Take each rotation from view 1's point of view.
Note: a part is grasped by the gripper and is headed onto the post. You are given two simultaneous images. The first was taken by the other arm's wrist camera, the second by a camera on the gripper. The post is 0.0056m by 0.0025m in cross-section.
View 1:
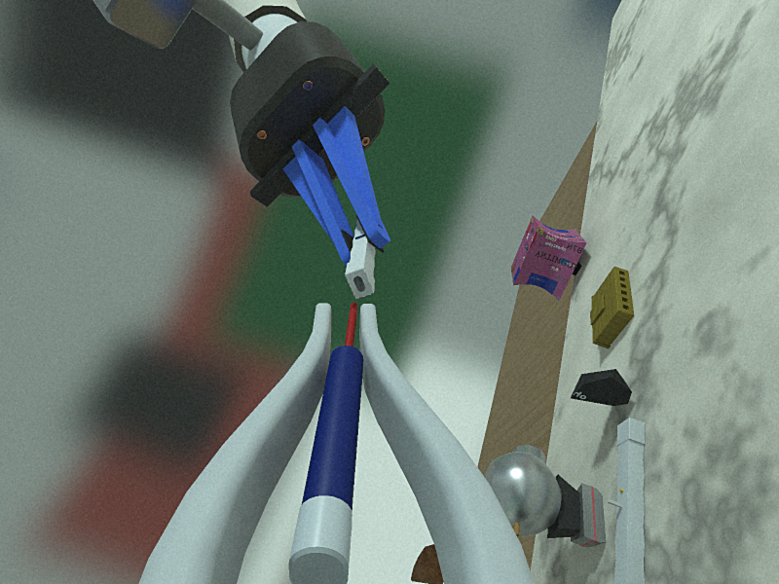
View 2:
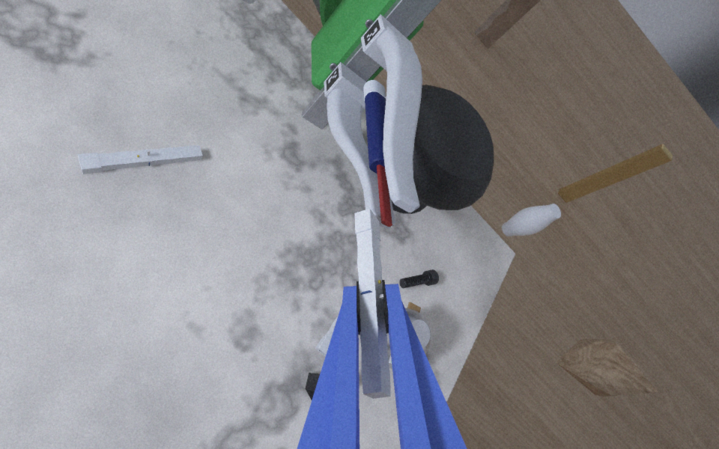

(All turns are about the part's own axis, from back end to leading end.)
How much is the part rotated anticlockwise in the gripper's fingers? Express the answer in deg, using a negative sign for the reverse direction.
-22
